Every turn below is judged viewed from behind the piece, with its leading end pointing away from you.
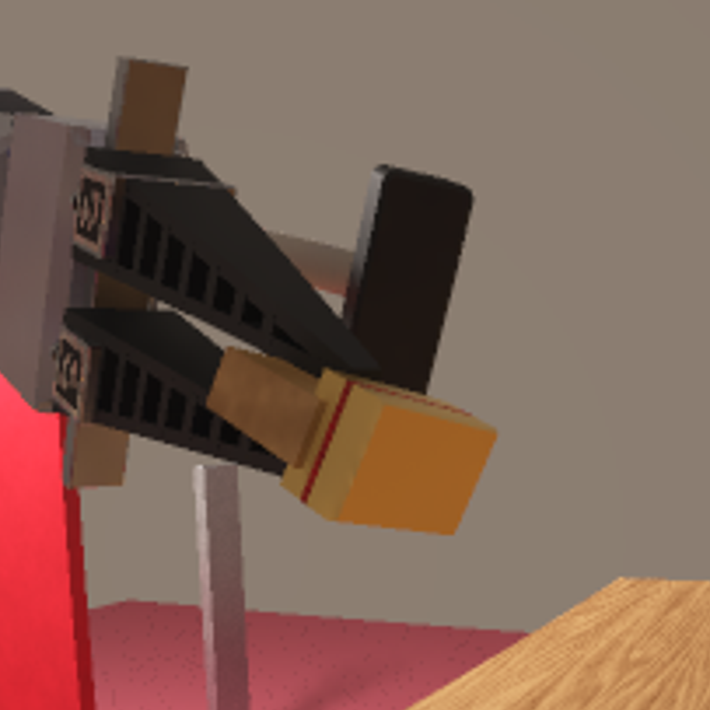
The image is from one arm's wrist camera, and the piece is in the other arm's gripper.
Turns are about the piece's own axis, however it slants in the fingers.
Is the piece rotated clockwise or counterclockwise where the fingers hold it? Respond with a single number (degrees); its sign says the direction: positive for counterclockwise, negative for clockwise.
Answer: 11
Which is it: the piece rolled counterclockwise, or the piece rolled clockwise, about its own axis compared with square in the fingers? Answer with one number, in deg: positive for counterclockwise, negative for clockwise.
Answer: 11
